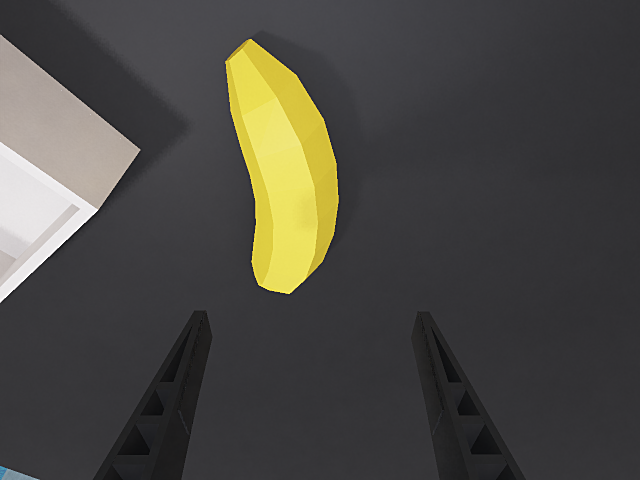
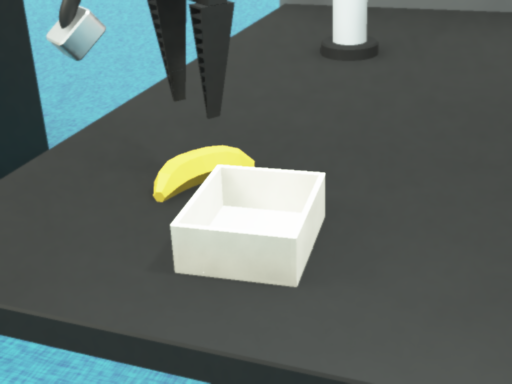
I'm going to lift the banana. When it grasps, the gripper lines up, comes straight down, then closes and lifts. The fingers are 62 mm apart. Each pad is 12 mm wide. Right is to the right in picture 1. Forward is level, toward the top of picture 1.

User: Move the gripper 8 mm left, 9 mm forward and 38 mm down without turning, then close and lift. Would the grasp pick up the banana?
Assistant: No

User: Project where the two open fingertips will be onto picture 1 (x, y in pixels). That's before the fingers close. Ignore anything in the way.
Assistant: (204, 224) and (376, 225)

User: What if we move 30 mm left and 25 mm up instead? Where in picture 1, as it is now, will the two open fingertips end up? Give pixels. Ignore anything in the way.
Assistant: (69, 403) and (313, 404)

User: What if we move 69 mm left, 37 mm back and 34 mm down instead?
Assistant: (76, 317) and (223, 317)

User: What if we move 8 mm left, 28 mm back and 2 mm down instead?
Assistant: (201, 371) and (378, 371)
